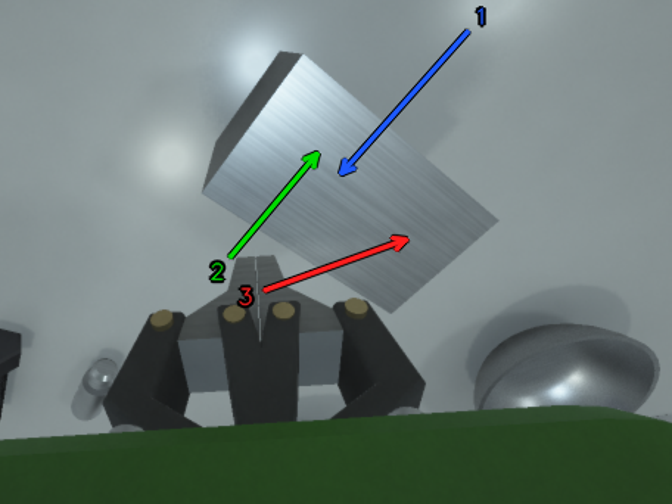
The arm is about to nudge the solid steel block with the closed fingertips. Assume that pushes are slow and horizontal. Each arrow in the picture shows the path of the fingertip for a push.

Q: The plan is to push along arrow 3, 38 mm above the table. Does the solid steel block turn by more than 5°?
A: Yes

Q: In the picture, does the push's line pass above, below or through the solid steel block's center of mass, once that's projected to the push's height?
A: Below it

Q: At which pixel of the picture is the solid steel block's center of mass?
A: (331, 173)

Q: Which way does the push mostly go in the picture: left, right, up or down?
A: right

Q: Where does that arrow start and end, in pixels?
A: From (265, 290) to (405, 239)
